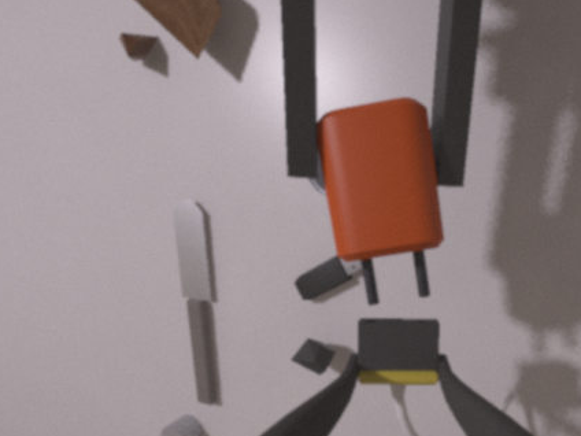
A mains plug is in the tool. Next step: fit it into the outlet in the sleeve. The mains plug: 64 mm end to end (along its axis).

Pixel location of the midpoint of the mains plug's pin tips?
[399, 300]

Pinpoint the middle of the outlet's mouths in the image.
[398, 321]

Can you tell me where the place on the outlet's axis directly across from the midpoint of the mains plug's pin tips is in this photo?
[398, 299]

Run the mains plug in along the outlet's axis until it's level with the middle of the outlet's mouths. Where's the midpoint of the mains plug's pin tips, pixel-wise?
[399, 322]

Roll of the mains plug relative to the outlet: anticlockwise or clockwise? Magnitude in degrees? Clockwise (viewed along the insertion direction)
2° clockwise

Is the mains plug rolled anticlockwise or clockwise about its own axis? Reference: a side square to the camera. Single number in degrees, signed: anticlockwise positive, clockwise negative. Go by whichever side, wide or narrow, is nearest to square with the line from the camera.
-3

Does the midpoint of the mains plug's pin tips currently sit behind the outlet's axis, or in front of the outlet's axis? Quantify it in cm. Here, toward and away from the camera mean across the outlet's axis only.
Can't tell exactly from this view: somewhere between 1.20 cm in front and 0.00 cm. I'd look again from closer, or from another side.

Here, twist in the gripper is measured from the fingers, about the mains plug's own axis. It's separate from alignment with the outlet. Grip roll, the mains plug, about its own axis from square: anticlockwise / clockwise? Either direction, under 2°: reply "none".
clockwise

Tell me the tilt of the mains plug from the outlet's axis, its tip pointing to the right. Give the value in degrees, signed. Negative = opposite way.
9

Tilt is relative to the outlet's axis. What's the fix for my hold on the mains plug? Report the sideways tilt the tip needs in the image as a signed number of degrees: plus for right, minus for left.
-9°

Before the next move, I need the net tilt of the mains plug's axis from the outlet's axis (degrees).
9
